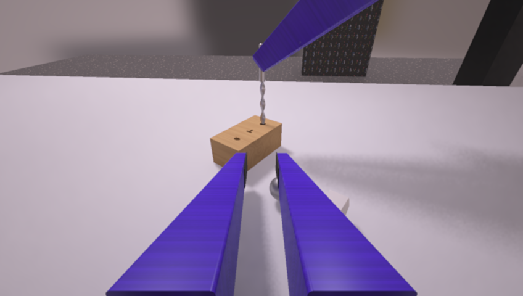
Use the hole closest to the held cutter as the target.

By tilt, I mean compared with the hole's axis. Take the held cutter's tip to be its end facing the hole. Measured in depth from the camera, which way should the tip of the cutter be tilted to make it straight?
Away from the camera
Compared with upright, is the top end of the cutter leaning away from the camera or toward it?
away
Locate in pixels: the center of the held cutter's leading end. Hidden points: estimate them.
(262, 123)
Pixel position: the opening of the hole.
(262, 123)
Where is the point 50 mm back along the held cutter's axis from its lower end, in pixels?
(262, 63)
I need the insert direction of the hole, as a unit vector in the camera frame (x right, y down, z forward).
[0.01, 0.85, 0.53]
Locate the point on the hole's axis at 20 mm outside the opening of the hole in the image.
(262, 102)
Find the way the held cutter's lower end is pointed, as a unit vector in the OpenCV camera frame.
[0.01, 0.94, 0.35]
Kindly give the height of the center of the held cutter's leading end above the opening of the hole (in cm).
0.06 cm
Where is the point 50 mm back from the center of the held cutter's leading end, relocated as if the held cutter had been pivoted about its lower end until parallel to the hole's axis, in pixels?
(262, 65)
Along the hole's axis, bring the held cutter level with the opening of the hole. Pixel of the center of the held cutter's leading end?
(262, 123)
